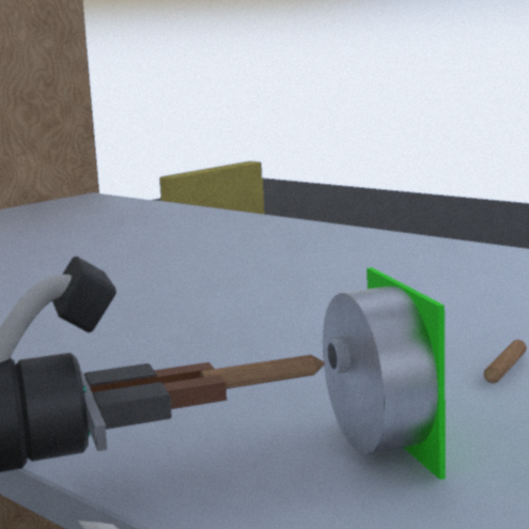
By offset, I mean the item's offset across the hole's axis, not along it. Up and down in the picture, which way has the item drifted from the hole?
Down

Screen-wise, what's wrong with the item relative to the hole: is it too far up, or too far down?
It's too far down on the screen.
